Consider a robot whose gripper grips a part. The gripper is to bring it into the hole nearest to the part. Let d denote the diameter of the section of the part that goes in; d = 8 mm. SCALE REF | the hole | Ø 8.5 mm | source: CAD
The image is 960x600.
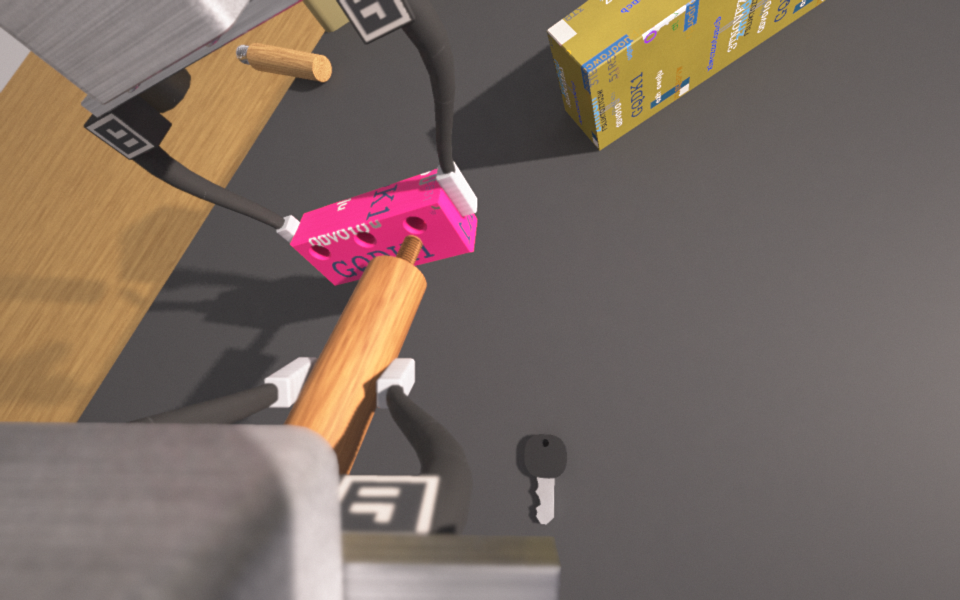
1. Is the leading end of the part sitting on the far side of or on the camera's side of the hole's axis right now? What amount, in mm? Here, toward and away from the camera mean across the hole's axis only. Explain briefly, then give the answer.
Leading end at [413, 241], hole at [415, 225]
Gap along the axis ≈ 8.4 mm
Pushed straight in, it lands at [417, 227]
Its miss has a component of 1.6 px away from the camera
Scale that way ≈ 1.65 px/mm
Offset = 1.6 / 1.65 = 1.0 mm
Final answer: Far side, 1.0 mm
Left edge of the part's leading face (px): [404, 238]
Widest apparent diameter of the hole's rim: 20 px
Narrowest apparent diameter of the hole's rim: 14 px
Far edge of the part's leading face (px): [412, 247]
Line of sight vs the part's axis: 50 degrees
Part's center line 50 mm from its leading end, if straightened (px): [389, 346]
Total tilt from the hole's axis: 9 degrees
